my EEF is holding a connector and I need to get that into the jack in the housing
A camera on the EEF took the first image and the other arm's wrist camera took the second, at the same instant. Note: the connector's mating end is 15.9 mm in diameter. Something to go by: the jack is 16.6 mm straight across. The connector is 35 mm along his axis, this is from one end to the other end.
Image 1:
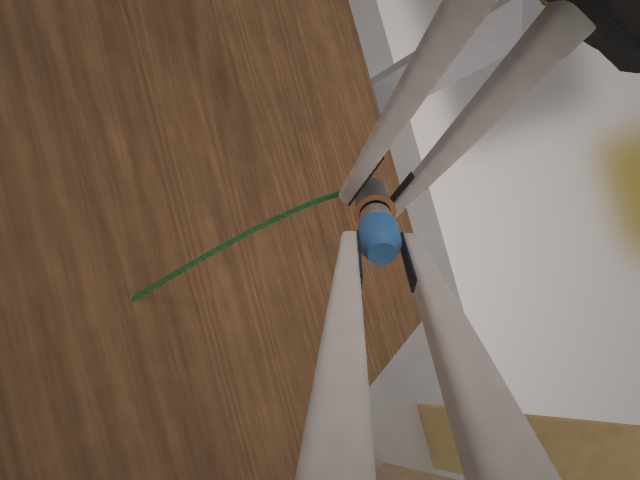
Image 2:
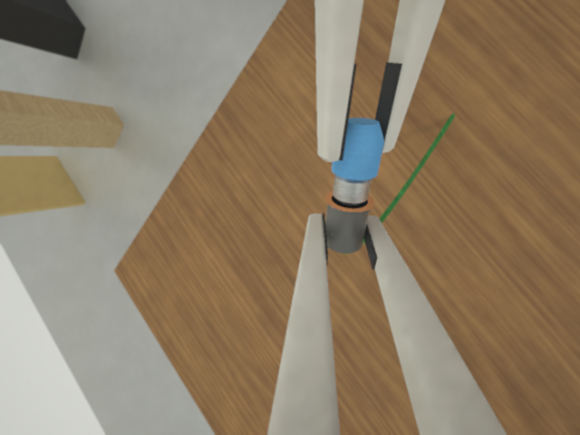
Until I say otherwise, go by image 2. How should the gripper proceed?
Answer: It's lined up and straight, so guide it straight in.
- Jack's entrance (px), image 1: (374, 213)
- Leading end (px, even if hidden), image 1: (374, 213)
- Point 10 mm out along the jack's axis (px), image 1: (376, 223)
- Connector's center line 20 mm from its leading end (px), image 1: (378, 235)
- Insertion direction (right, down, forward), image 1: [0.07, -0.60, 0.80]
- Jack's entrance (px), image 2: (349, 199)
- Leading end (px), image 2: (349, 199)
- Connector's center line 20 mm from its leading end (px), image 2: (356, 157)
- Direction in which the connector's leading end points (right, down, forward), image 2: [-0.01, 0.84, 0.54]
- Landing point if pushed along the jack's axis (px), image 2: (349, 199)
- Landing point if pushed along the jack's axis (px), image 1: (374, 213)
